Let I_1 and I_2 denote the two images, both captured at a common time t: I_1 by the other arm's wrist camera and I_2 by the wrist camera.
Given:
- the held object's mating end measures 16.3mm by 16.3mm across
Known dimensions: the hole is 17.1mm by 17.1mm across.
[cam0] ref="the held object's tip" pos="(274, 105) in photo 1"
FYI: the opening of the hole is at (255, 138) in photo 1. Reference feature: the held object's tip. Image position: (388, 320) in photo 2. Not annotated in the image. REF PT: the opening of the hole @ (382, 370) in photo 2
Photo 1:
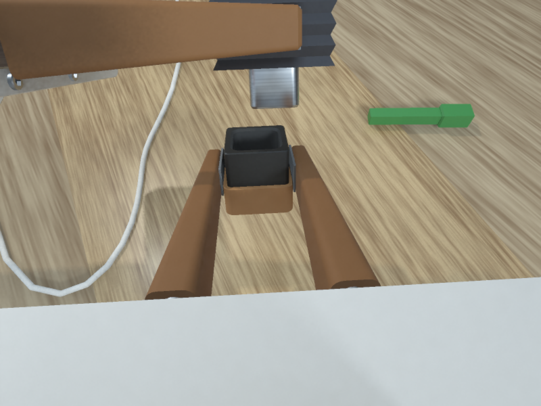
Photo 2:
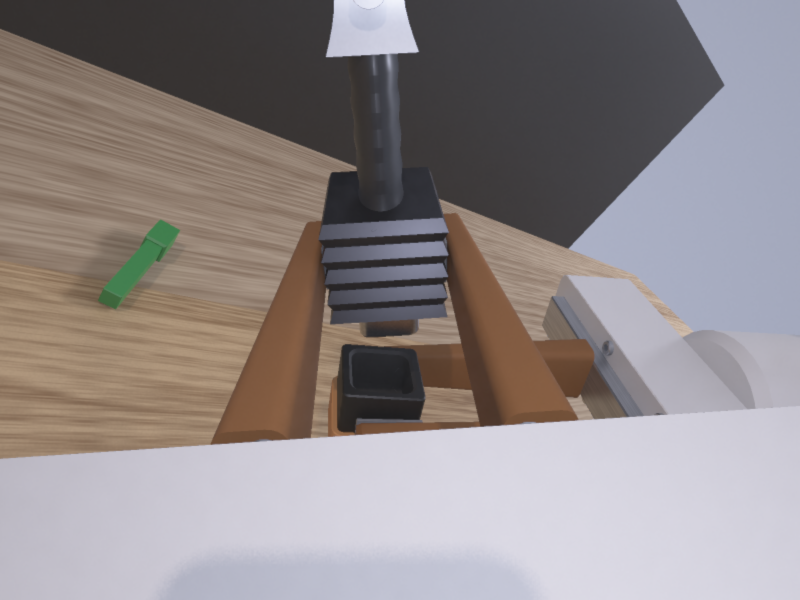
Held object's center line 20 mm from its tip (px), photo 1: (272, 42)
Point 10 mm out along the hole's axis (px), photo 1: (254, 112)
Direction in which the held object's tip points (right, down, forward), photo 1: [0.04, 0.92, 0.39]
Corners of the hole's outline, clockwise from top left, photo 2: (351, 349), (408, 353), (415, 392), (353, 388)
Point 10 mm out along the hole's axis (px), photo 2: (387, 342)
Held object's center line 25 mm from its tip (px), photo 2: (384, 241)
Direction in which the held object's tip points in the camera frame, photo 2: [0.04, 0.84, 0.55]
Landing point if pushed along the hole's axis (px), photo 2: (382, 354)
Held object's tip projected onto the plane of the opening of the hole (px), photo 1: (275, 137)
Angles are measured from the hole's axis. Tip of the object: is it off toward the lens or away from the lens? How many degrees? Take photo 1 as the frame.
Toward the lens, 12°
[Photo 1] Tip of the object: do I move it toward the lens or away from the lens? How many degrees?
Away from the lens, 12°
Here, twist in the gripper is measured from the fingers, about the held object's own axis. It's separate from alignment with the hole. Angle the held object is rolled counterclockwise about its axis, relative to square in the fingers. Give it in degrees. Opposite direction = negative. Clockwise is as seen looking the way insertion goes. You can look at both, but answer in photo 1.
0
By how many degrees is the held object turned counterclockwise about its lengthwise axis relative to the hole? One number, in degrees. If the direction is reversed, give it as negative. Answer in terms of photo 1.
-3
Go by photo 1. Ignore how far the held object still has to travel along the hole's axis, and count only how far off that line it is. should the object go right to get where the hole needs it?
no
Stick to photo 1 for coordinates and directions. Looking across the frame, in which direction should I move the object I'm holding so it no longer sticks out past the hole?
To the left.
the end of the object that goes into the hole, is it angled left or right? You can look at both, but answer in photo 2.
right
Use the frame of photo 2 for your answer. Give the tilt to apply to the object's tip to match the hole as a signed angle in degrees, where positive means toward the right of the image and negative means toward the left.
-12°
